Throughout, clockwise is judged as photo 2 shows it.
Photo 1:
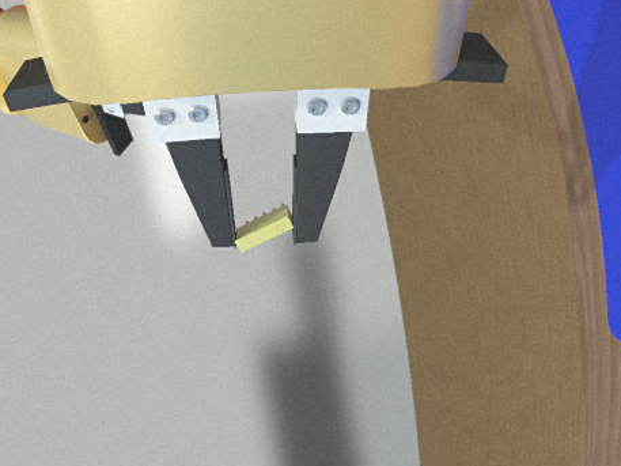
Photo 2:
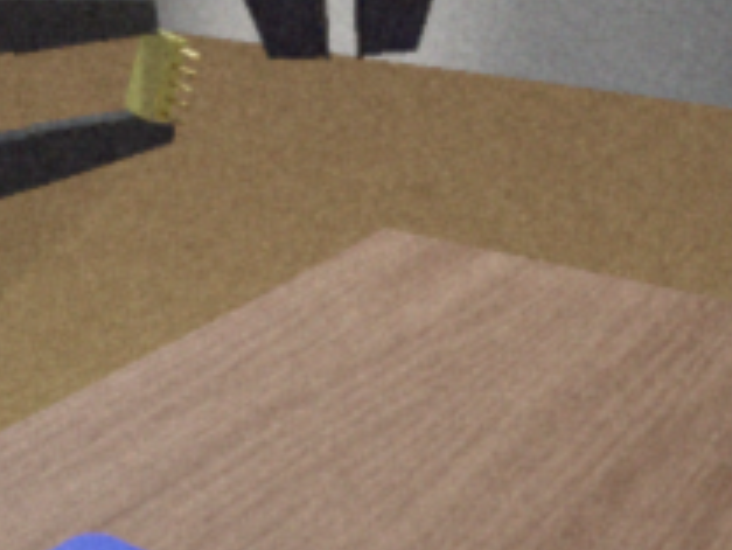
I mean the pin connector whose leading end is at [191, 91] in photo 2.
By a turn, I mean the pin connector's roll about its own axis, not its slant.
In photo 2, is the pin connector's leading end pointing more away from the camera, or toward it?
toward

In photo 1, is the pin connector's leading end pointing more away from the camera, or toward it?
away

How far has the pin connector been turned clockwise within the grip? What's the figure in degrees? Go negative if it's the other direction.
24
